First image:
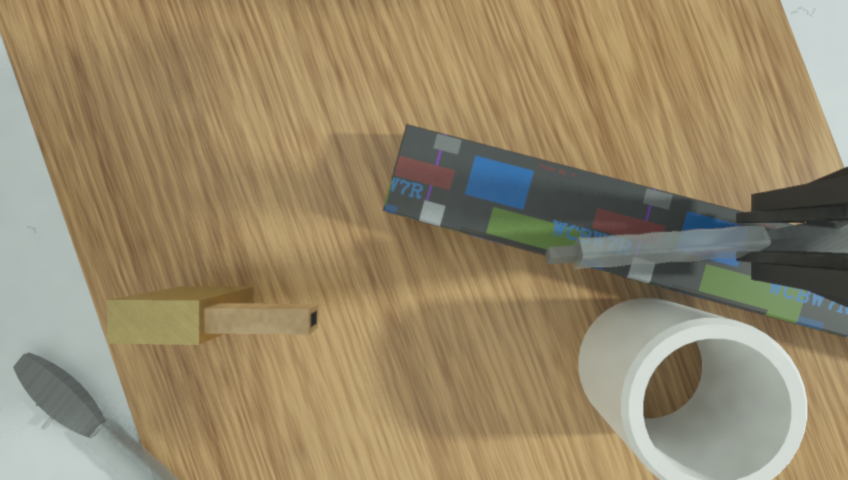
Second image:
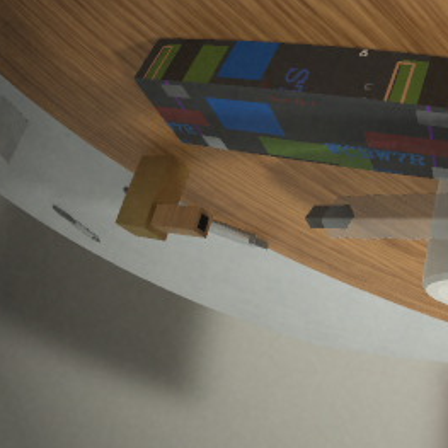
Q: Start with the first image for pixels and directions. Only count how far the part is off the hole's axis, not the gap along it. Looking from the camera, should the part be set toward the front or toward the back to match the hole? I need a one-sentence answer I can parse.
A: It should be set toward the back.
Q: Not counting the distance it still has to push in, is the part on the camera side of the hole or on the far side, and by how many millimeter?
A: On the camera side, 5.1 mm.
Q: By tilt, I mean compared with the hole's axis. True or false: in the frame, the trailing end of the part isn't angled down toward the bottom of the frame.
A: True
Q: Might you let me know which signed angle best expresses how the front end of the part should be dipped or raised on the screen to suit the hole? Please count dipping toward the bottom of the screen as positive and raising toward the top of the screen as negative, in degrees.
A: -4°
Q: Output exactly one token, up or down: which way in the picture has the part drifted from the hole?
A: up
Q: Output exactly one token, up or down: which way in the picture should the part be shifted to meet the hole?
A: down
